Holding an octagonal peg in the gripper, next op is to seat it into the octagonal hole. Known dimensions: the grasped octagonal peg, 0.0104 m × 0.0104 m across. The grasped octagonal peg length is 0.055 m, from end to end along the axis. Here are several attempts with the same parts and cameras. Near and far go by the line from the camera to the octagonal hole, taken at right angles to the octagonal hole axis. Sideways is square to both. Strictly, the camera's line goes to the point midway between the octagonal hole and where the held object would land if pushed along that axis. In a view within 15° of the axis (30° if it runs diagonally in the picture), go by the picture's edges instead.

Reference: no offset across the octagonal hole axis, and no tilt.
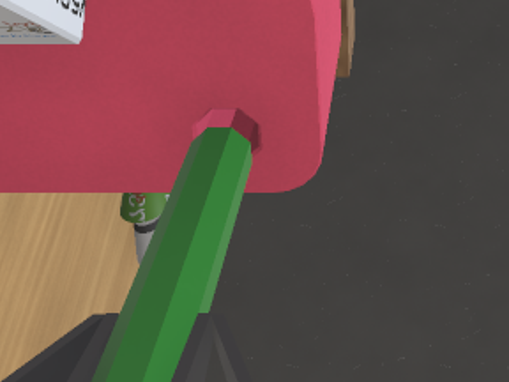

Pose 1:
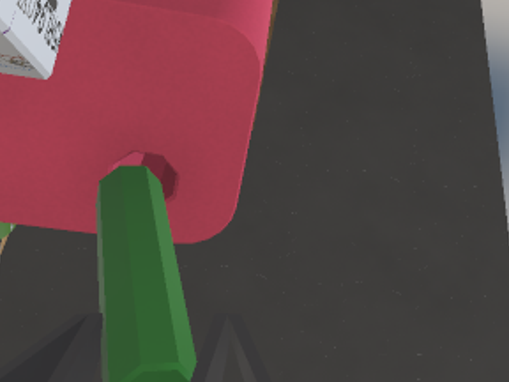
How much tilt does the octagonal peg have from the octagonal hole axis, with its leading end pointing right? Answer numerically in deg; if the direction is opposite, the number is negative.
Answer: -12

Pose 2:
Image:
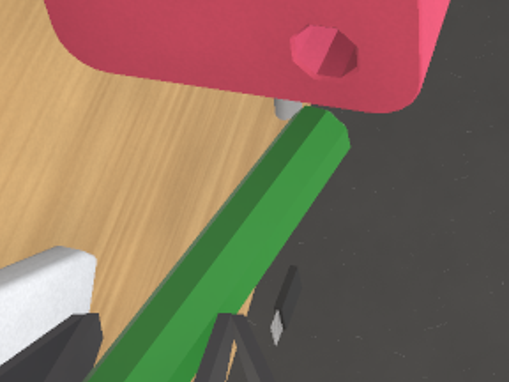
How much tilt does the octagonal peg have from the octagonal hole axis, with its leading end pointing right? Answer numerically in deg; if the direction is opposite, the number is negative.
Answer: 10

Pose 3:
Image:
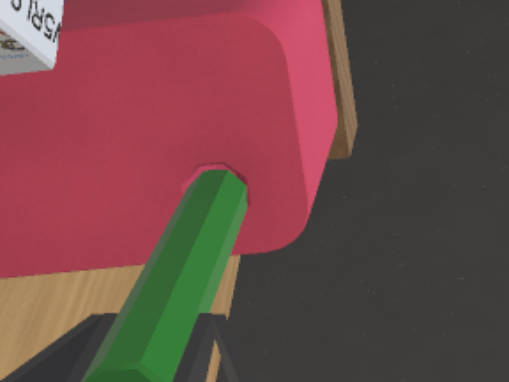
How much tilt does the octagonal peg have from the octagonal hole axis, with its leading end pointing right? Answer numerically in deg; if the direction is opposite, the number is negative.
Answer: -3
